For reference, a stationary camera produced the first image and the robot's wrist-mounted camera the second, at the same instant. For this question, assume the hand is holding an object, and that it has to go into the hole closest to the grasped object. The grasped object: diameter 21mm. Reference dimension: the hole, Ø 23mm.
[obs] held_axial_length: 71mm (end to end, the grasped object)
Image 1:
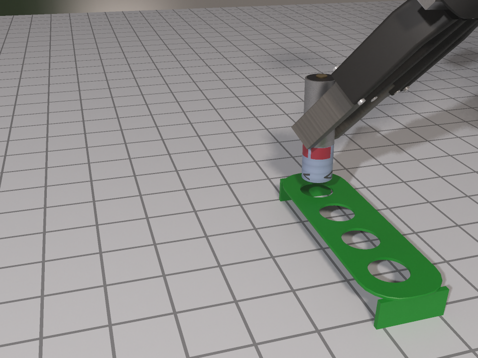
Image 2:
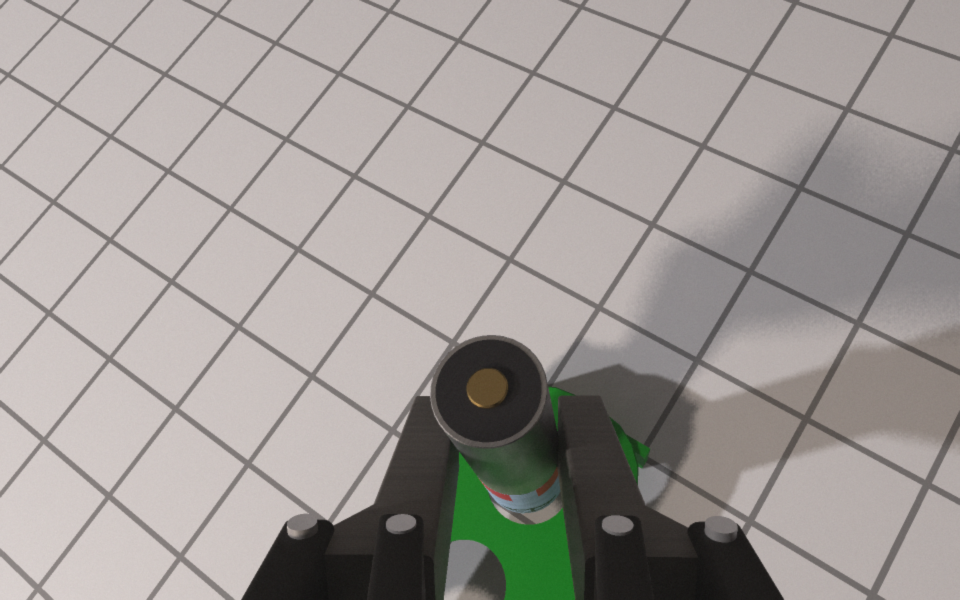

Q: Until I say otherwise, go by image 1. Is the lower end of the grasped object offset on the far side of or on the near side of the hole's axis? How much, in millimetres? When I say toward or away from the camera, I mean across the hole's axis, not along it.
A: far side, 0.3 mm

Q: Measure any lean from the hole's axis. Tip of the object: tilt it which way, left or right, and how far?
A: 2° to the left

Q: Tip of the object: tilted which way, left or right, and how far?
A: 2° to the right

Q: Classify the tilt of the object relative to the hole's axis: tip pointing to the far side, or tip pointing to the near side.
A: near side
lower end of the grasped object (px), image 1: (316,176)
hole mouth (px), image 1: (316,189)
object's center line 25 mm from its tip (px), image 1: (318,143)
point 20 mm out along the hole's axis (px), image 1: (318,163)
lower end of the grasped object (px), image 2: (524,472)
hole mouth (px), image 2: (528,480)
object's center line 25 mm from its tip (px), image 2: (514,449)
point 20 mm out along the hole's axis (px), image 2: (520,468)
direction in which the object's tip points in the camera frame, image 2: [0.16, 0.41, 0.90]
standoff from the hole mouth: 9.7 mm
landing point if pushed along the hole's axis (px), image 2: (528,478)
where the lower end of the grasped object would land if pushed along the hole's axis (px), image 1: (315,189)

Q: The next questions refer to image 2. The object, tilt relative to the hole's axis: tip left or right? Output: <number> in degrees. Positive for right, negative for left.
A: -1

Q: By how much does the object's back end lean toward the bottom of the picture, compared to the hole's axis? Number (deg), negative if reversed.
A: -3

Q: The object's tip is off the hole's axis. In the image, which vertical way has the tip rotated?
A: Down
